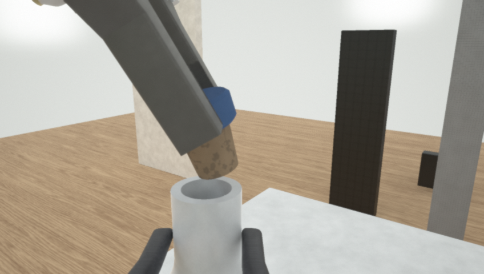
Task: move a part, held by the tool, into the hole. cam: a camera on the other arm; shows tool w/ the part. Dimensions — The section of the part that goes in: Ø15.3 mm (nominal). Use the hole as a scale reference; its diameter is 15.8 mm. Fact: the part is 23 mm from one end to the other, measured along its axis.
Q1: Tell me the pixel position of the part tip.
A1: (218, 168)
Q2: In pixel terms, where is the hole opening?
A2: (206, 188)
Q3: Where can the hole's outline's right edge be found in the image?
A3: (231, 187)
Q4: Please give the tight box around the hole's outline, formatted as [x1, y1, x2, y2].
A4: [180, 178, 231, 199]
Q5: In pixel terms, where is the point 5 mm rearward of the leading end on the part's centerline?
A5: (213, 154)
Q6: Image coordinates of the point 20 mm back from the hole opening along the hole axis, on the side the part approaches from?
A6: (204, 125)
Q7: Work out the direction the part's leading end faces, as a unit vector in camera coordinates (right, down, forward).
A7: [0.28, 0.89, 0.35]
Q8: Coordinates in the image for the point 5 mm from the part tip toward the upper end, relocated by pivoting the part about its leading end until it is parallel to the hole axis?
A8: (217, 153)
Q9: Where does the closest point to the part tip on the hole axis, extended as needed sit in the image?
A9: (206, 171)
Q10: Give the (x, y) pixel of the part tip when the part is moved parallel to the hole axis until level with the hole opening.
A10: (218, 184)
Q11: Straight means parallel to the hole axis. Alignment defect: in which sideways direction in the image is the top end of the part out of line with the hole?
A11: Left
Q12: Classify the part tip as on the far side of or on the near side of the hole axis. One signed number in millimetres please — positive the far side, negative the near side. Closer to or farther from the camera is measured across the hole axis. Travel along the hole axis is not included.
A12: 2
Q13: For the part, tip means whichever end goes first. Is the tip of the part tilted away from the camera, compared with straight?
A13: Yes
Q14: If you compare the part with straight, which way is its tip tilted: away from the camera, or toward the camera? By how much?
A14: Away from the camera, 5 degrees
